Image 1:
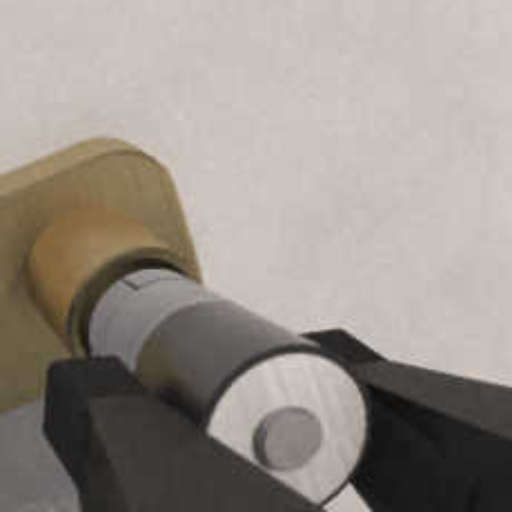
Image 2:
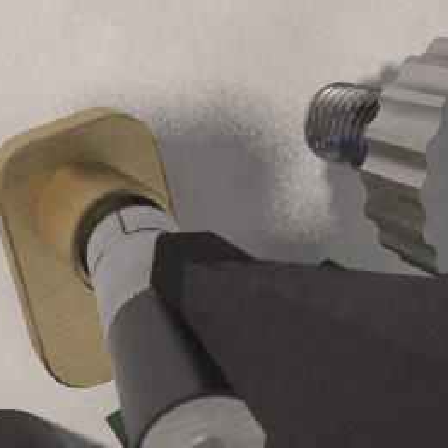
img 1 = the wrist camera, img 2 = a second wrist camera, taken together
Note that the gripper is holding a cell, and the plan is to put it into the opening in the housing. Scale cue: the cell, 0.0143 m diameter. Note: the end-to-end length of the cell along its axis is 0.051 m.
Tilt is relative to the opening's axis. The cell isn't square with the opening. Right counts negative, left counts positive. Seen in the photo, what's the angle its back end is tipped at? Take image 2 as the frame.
11°

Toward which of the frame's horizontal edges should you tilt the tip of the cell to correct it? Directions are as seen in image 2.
Toward the bottom edge
